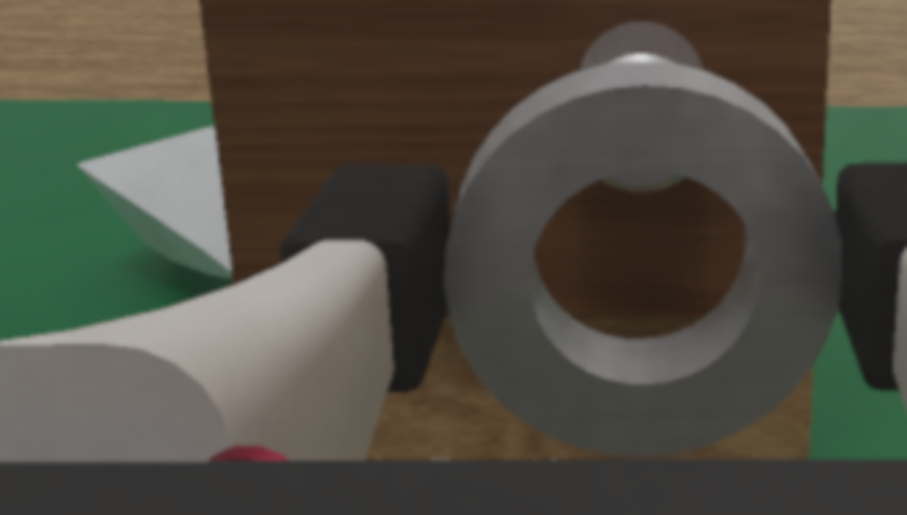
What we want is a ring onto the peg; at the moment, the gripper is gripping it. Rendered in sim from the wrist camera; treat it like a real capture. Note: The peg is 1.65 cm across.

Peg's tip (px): [641, 127]
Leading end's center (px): [639, 241]
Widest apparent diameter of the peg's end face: 122 px
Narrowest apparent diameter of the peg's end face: 117 px
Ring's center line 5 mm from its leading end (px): [642, 261]
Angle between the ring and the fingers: 3°
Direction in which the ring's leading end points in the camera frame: [-0.05, -0.33, 0.94]
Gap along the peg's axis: 31.8 mm
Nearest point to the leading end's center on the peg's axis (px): [641, 220]
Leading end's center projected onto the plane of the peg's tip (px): [639, 145]
